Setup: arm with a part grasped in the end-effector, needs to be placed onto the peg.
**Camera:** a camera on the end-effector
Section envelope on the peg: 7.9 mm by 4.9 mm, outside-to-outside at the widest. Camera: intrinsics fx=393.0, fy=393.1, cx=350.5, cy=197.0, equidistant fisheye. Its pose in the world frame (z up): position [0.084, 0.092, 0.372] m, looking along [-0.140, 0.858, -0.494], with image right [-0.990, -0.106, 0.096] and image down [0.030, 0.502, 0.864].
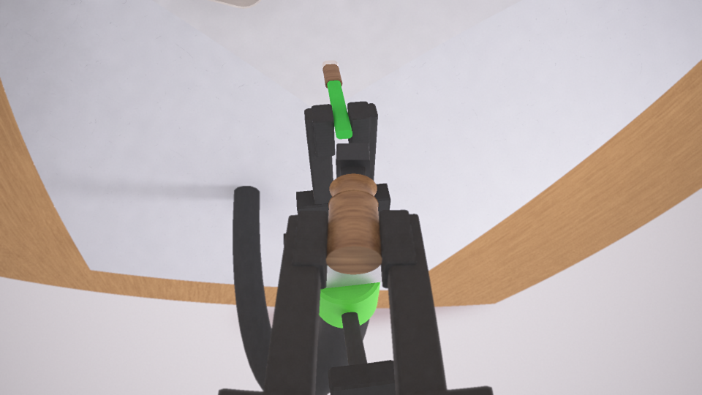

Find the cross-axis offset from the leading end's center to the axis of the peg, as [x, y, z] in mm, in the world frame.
[2.7, -2.2, -0.7]
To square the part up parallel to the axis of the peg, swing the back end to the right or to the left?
right
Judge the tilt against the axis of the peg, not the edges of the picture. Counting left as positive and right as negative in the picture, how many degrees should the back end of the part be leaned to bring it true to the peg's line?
-6°
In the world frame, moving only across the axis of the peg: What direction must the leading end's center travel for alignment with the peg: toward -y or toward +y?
-y
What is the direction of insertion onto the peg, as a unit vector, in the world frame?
[0.00, 0.30, -0.95]
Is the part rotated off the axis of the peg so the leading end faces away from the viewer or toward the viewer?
away
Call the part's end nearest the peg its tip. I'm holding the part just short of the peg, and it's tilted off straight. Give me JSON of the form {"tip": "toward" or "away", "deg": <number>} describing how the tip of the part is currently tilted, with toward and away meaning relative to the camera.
{"tip": "away", "deg": 3}
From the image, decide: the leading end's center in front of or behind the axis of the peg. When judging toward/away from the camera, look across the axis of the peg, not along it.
behind
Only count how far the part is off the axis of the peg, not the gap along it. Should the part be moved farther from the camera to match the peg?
No
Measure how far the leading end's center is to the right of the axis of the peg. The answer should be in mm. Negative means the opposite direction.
2.1
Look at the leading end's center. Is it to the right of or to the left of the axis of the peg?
right
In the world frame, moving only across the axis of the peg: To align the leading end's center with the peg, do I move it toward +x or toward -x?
+x
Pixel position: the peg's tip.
(344, 134)
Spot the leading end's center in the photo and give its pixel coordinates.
(352, 153)
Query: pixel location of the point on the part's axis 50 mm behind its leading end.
(353, 232)
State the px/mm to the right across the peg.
2.1
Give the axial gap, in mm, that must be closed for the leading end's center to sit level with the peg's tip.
12.0 mm
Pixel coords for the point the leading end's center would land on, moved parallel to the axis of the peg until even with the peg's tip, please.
(349, 138)
